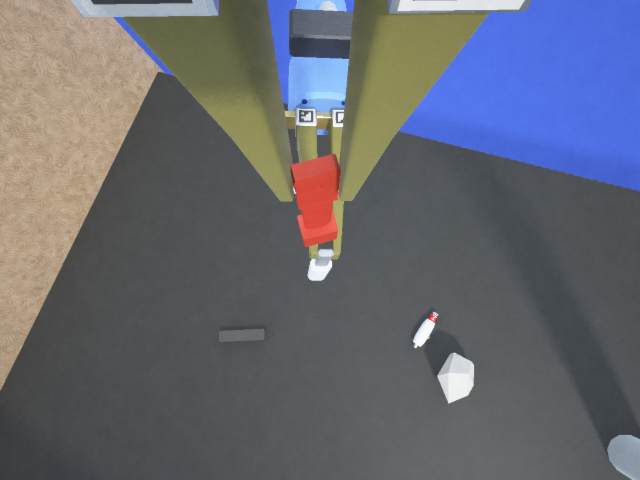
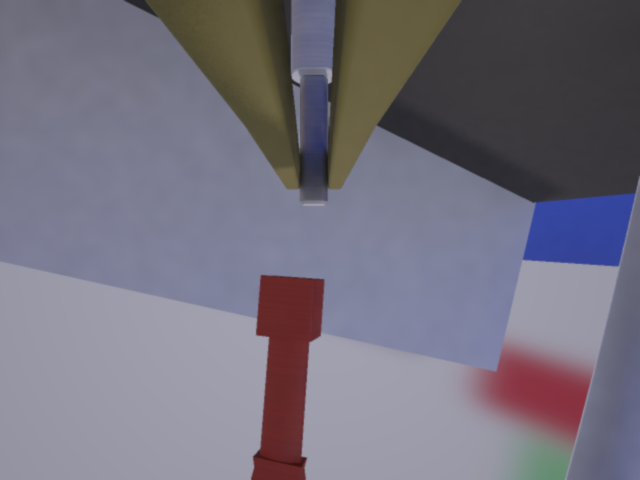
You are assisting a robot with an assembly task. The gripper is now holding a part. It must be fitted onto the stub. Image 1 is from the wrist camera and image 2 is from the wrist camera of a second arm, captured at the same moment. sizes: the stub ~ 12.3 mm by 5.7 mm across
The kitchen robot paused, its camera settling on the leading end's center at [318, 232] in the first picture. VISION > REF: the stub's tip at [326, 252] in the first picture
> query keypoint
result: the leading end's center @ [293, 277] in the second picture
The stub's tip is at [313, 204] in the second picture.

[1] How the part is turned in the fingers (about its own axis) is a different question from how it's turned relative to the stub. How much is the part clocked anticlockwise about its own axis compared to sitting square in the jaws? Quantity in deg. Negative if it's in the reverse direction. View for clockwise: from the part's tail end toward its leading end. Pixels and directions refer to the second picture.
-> 15
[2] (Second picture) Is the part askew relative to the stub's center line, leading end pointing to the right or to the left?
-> right
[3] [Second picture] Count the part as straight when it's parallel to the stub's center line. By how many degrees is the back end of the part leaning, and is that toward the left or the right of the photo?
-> 4°, toward the left.
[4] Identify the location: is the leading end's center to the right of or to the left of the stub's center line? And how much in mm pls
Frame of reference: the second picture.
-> left, 8 mm
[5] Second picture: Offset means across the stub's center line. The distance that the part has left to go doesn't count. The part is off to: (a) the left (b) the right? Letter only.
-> a
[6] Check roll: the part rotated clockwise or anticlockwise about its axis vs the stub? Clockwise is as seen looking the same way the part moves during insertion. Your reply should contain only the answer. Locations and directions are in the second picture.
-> anticlockwise
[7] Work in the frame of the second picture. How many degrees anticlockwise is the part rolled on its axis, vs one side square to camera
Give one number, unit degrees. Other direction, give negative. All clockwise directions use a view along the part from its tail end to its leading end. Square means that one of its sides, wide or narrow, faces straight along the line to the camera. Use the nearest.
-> 19
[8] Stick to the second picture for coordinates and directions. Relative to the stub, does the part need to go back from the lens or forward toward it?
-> Back from the lens, 8 mm.
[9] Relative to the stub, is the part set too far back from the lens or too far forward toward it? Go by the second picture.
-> Too far forward toward the lens, 8 mm.
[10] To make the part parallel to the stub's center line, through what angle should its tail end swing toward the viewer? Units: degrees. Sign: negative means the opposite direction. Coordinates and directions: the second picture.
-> 0
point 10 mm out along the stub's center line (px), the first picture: [327, 249]
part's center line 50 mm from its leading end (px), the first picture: [317, 209]
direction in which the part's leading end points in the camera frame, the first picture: [0.01, 0.21, 0.98]
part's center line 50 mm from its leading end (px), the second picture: [284, 405]
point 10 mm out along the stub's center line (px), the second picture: [313, 228]
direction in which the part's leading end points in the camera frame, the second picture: [0.07, -0.99, 0.08]
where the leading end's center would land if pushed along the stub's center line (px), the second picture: [293, 201]
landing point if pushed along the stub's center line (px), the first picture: [315, 241]
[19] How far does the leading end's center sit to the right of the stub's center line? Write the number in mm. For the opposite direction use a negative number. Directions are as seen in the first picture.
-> -8
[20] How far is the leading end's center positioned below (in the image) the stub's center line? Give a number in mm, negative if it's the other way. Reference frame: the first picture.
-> -8
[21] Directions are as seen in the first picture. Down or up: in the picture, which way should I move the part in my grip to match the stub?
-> down
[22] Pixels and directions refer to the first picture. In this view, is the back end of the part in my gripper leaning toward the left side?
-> Yes
